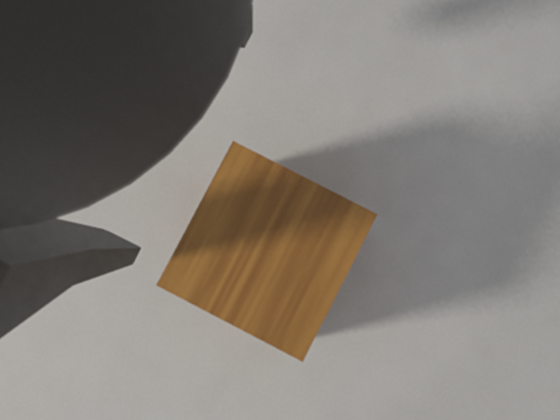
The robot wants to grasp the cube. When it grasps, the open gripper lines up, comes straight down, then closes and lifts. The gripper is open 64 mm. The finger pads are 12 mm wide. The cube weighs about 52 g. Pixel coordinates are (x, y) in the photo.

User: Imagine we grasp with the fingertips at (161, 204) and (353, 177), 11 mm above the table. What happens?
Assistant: It slips out as the fingers close.
